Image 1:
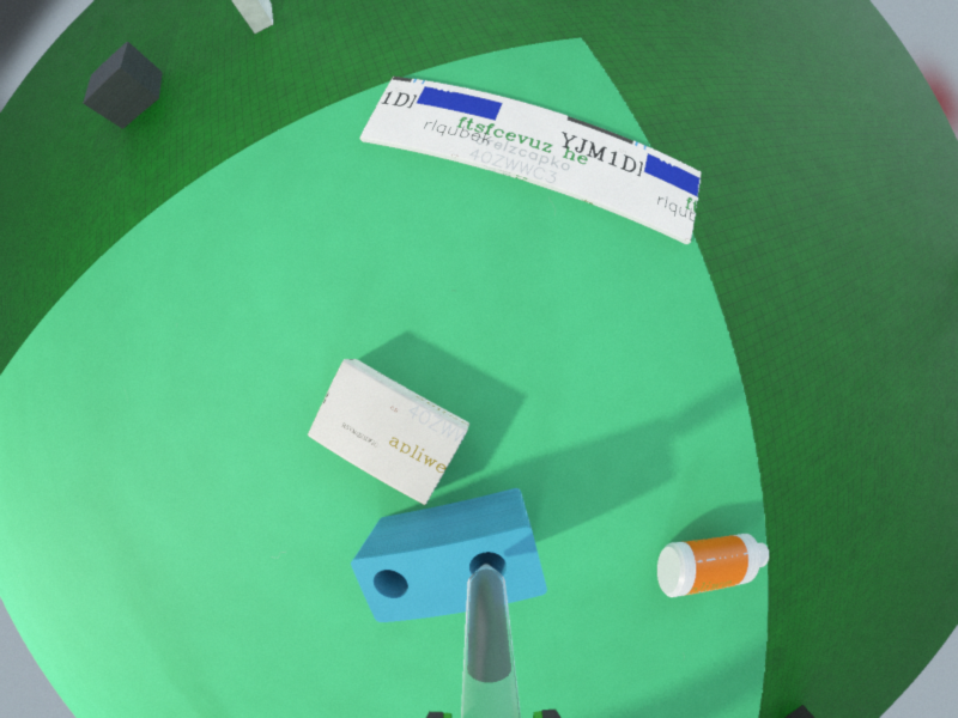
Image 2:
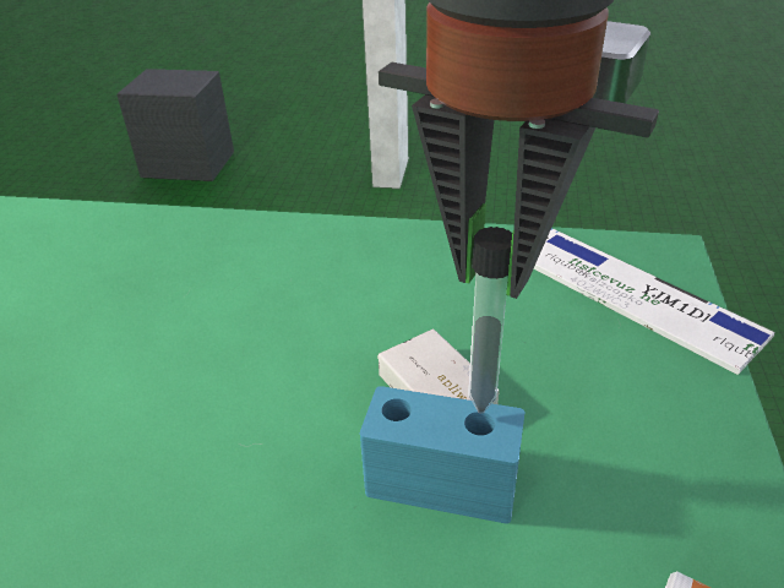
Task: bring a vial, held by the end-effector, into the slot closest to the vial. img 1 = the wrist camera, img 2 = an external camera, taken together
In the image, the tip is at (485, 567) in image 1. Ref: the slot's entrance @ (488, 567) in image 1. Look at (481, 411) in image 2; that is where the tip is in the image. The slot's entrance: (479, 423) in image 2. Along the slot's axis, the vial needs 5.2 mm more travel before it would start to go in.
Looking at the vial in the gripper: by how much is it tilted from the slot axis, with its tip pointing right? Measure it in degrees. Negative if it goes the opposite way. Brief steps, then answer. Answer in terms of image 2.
Tip at (481, 411)
50 mm back along its center line: (487, 332)
If it were straight, that would be at (486, 332)
The difference has a component of 1.0 px right
At about 2.33 px/mm, that's 1.0 / 2.33 = 0.4 mm
Its back end leans asin(0.4 / 50) = 0° that way
=> 0
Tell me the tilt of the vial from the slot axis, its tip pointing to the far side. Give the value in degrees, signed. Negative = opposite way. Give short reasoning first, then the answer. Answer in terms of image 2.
Tip at (481, 411)
50 mm back along its center line: (487, 332)
If it were straight, that would be at (486, 332)
The difference has a component of 0.6 px to the near side
At about 1.53 px/mm, that's 0.6 / 1.53 = 0.4 mm
Its back end leans asin(0.4 / 50) = 0° that way
=> 0
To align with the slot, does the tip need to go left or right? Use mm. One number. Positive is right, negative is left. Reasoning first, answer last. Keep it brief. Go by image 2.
Tip at (481, 411), slot at (479, 423)
Gap along the axis ≈ 5.2 mm
Pushed straight in, it lands at (480, 418)
Its miss has a component of 0.5 px right
Scale that way ≈ 2.1 px/mm
Offset = 0.5 / 2.1 = 0.2 mm
=> -0.2
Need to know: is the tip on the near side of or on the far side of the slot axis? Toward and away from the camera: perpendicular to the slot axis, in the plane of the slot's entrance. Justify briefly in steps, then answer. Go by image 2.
Image 2: tip at (481, 411), slot at (479, 423)
Image 1: tip at (485, 567), slot at (488, 567)
Let g be the gap along the axis, d the offset away from image 2's camera, and s the offset to the right in image 2
s ≈ 0.2 mm
In image 2 it looks 5.8 mm out along the axis: 0.66 g + 0.75 d = 5.8
In image 1 it looks 0.0 mm out along the axis: 0.51 g - 0.81 d - 0.28 s = 0.0
Solving: g = 5.2 mm, d = 3.2 mm
=> Far side
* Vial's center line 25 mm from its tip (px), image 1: (487, 605)
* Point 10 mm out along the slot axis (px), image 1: (488, 580)
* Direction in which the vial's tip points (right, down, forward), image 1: [0.00, 0.00, 1.00]
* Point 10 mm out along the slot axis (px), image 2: (480, 409)
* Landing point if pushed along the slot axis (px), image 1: (485, 561)
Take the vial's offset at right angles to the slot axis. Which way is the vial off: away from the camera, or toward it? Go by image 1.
toward
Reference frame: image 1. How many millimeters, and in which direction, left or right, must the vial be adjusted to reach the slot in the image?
0.8 mm, right
